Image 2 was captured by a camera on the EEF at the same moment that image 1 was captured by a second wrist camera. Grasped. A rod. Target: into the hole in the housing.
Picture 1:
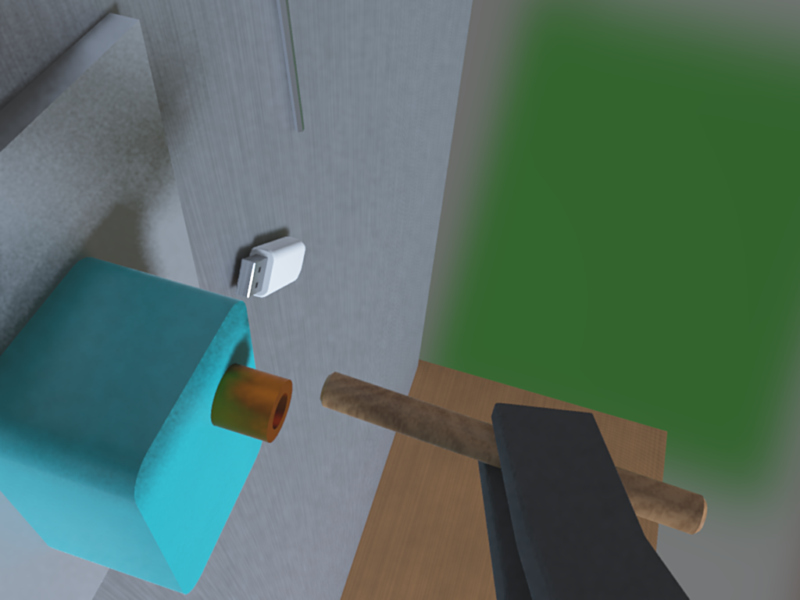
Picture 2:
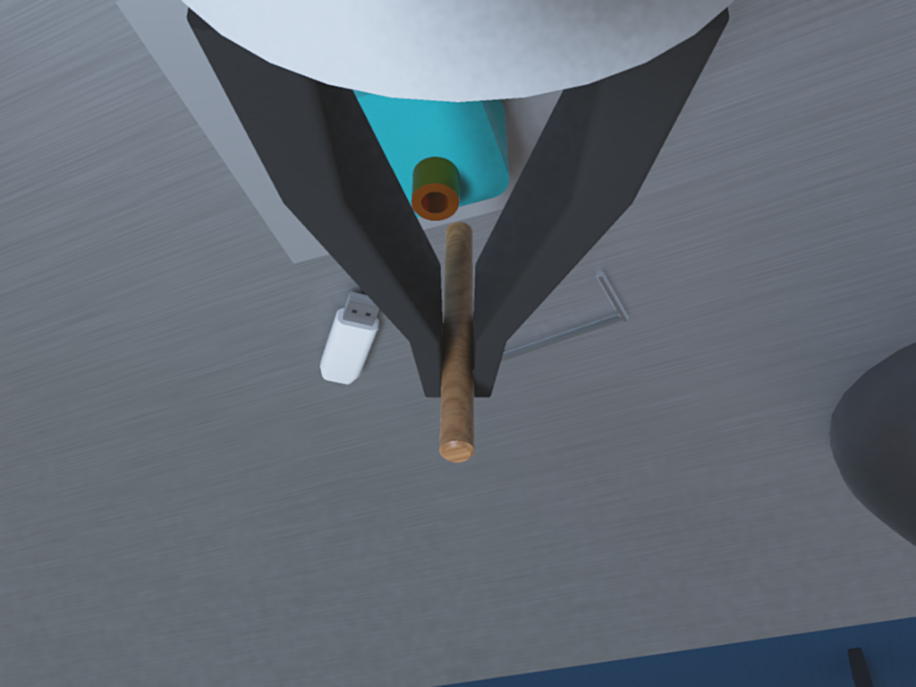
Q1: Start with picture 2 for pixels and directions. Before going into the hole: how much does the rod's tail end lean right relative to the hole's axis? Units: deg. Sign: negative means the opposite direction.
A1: -0.5
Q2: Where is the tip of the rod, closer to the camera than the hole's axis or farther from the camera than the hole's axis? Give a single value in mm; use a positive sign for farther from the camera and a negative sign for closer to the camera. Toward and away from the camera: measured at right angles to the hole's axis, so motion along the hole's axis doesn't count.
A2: +3.0
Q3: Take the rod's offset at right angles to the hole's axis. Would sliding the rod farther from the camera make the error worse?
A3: Yes
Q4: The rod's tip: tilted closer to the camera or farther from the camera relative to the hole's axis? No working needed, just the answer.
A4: Farther
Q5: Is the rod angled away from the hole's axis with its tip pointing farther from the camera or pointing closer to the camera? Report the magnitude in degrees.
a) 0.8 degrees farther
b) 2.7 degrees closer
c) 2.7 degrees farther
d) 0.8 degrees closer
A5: c
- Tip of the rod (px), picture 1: (325, 387)
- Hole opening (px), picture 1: (280, 411)
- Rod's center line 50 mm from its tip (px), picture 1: (582, 475)
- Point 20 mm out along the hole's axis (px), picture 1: (378, 441)
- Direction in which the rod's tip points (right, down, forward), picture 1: [-0.94, -0.30, 0.16]
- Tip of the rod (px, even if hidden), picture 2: (459, 230)
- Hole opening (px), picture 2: (435, 202)
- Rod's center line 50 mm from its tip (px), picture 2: (457, 375)
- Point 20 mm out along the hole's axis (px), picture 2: (433, 254)
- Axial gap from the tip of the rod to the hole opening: 7.5 mm
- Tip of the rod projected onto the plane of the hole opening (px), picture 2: (459, 211)
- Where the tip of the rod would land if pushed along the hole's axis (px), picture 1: (288, 376)
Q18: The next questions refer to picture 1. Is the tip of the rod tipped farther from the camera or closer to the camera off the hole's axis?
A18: Farther
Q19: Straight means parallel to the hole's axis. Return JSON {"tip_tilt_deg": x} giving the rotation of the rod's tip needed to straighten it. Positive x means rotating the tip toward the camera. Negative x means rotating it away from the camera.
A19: {"tip_tilt_deg": 1.7}
